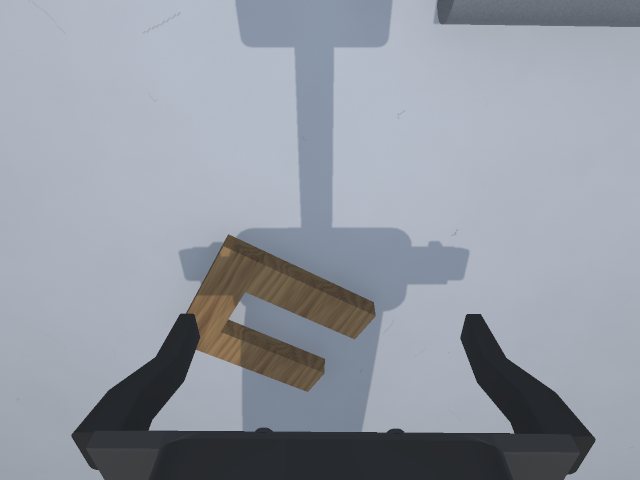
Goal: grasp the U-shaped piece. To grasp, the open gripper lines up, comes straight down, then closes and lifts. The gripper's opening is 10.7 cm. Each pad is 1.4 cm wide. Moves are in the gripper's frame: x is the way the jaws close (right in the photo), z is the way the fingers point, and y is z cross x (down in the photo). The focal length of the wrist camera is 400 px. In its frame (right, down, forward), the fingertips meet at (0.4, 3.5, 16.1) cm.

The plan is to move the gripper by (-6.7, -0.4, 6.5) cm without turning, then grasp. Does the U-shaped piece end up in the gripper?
No

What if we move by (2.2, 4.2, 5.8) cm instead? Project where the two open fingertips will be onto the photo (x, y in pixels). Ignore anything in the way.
(275, 306) and (459, 306)

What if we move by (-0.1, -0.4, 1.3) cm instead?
(201, 297) and (453, 297)

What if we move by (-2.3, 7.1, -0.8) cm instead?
(172, 443) and (393, 445)

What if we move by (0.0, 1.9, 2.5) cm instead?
(219, 317) and (440, 318)
